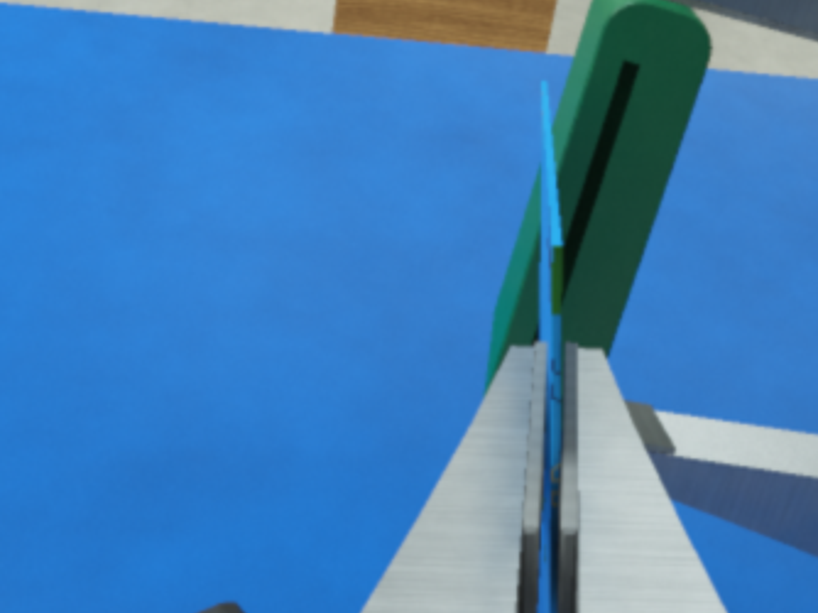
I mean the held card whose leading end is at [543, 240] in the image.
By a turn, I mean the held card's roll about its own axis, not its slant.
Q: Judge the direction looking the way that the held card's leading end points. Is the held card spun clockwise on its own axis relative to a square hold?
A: No
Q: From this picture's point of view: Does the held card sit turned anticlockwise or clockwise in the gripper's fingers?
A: Anticlockwise
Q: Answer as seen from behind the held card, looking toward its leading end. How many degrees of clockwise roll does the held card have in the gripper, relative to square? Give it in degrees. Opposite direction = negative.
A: -2
